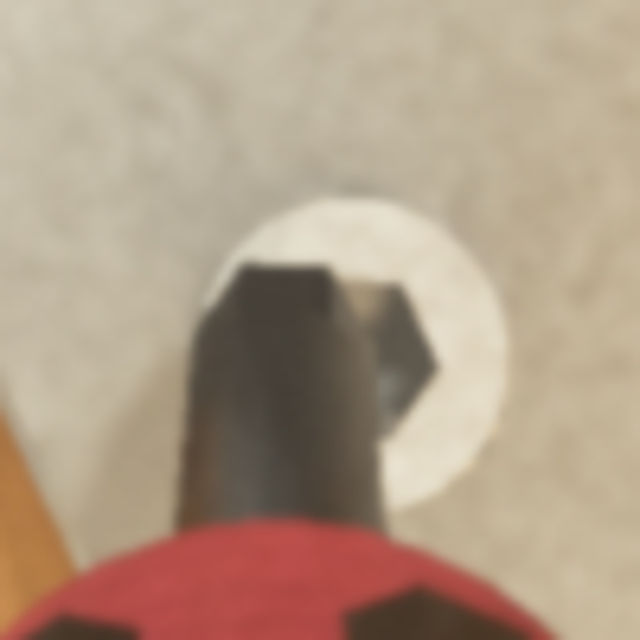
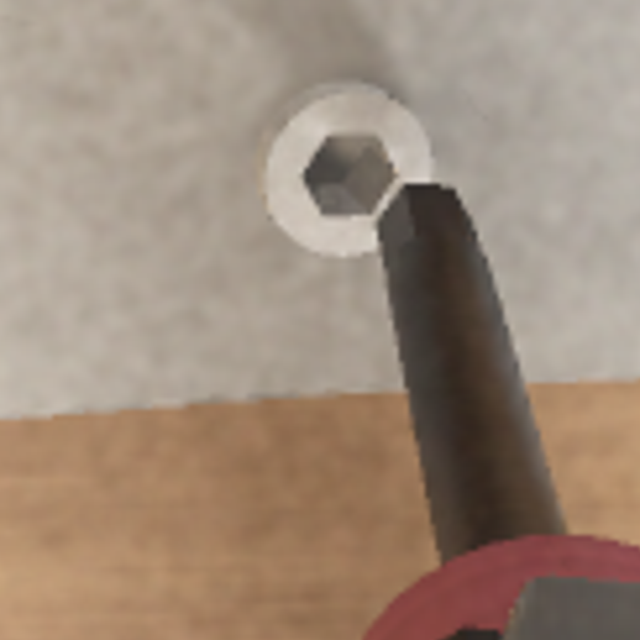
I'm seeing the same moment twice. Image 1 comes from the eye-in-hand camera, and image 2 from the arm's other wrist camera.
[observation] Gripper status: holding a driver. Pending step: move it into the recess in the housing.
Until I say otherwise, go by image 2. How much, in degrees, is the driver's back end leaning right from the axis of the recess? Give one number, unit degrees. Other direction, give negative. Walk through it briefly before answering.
Tip at (424, 221)
30 mm back along its center line: (471, 416)
If it were straight, that would be at (572, 369)
The difference has a component of 98.3 px left
At about 15.38 px/mm, that's 98.3 / 15.38 = 6.4 mm
Its back end leans asin(6.4 / 30) = 12° that way, so its tip points right
So: -12
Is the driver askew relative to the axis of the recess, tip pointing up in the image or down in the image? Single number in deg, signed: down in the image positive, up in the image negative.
-5
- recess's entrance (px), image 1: (352, 358)
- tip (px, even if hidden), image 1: (282, 337)
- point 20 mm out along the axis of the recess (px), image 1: (266, 416)
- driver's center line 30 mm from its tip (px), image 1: (280, 556)
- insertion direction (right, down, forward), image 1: [0.18, -0.25, 0.95]
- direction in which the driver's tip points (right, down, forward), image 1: [-0.01, -0.38, 0.92]
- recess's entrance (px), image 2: (349, 174)
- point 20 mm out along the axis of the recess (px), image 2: (426, 253)
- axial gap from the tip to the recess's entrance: 12.1 mm
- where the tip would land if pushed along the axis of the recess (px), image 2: (378, 176)
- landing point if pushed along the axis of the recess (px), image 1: (332, 307)
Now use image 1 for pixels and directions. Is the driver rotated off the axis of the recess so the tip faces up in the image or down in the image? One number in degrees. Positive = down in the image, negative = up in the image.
-8
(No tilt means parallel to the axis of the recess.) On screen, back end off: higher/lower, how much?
Lower, 8°
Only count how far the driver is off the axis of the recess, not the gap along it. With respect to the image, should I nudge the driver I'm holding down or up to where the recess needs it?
down
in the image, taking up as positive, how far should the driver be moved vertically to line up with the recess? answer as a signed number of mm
-2.2 mm
